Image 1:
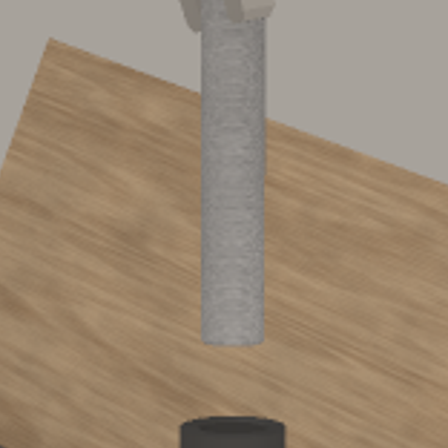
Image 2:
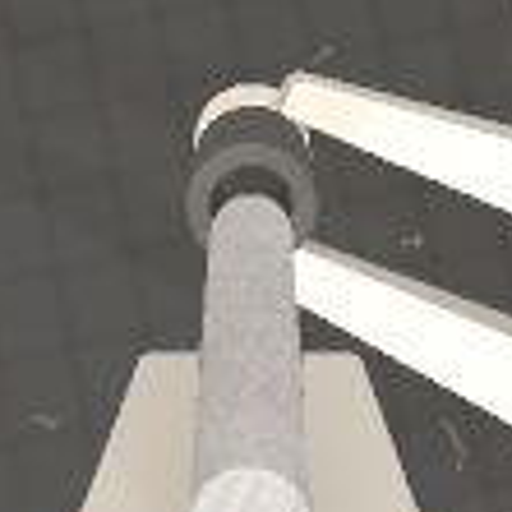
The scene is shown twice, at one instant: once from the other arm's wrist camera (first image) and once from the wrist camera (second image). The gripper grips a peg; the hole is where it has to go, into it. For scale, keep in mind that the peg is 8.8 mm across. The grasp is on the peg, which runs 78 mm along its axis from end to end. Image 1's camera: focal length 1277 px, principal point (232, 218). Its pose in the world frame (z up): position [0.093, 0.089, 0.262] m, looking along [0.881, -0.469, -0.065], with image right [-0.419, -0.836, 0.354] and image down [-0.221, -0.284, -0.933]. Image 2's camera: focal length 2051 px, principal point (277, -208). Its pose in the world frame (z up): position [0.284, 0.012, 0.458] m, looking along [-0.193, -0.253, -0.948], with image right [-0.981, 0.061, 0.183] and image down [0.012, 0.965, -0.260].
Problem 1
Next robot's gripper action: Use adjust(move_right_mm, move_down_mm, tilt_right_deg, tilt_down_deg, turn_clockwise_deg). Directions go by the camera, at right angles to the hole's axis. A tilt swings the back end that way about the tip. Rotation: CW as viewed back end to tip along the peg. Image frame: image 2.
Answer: adjust(0.0, 0.0, 0, 0, 0)
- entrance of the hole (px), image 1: (232, 426)
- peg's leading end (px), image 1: (232, 342)
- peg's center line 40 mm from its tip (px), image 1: (232, 52)
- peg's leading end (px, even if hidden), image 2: (251, 234)
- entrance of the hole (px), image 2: (251, 206)
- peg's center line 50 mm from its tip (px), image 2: (250, 393)
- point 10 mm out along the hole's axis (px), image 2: (251, 230)
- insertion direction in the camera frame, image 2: [-0.01, -0.05, 1.00]
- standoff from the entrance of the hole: 11.7 mm
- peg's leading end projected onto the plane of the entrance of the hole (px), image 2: (251, 206)
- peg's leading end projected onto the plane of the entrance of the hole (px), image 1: (232, 426)
